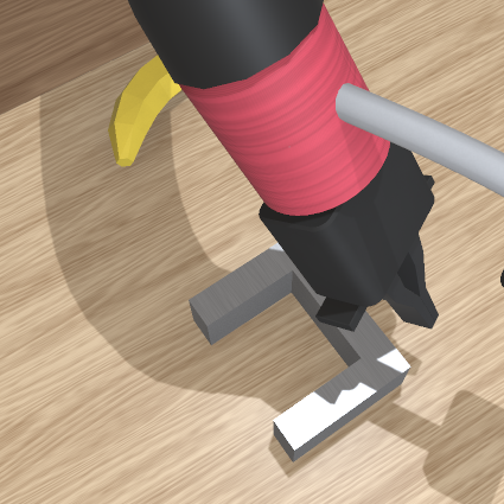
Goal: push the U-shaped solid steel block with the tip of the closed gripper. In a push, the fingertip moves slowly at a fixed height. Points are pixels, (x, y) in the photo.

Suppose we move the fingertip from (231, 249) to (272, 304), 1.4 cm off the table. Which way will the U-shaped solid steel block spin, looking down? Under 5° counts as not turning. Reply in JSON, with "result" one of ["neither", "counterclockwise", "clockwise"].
{"result": "neither"}
